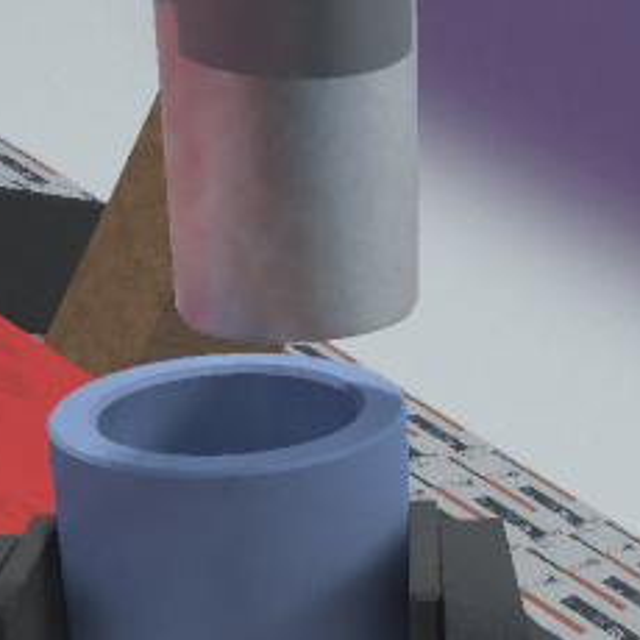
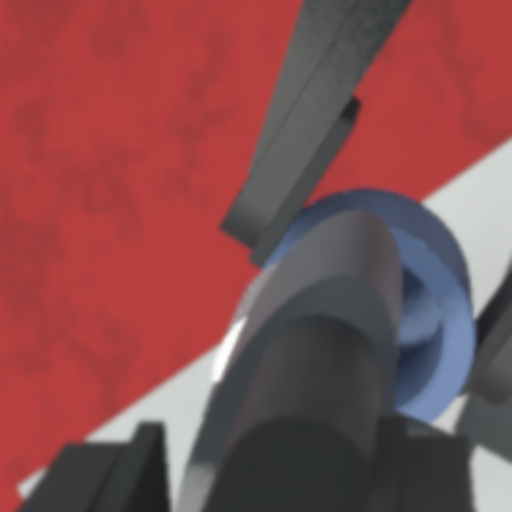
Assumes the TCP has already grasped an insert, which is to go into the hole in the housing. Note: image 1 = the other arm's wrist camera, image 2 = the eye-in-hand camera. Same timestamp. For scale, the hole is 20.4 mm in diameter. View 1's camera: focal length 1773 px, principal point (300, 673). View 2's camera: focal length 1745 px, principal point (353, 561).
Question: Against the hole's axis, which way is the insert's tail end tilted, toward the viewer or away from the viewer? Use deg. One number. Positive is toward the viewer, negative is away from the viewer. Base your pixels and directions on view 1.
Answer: 0
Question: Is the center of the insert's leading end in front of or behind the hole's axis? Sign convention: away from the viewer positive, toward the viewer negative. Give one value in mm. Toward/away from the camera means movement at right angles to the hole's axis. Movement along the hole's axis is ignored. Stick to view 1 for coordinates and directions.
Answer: -0.4
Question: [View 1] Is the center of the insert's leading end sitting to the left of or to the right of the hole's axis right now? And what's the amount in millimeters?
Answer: 5.8 mm right
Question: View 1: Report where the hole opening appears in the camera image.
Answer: (226, 406)
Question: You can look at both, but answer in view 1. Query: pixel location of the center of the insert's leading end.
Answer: (297, 309)
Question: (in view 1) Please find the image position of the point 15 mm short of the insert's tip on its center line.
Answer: (289, 103)
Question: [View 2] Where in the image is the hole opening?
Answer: (359, 338)
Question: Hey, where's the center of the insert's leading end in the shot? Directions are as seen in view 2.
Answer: (314, 329)
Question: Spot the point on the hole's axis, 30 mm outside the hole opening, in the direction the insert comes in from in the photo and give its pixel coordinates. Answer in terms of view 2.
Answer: (348, 413)
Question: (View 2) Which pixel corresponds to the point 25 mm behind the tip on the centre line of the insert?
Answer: (299, 392)
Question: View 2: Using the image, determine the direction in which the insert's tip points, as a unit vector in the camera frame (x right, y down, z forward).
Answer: [0.04, -0.38, 0.92]
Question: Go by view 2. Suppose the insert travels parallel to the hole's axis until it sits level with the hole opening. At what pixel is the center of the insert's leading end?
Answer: (318, 313)
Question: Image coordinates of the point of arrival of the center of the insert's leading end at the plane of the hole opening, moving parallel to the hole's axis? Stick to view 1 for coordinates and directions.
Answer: (301, 404)
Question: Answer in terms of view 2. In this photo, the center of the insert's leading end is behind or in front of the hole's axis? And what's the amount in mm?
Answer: 2.1 mm in front
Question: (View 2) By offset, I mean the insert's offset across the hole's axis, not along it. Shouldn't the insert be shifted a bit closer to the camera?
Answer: No
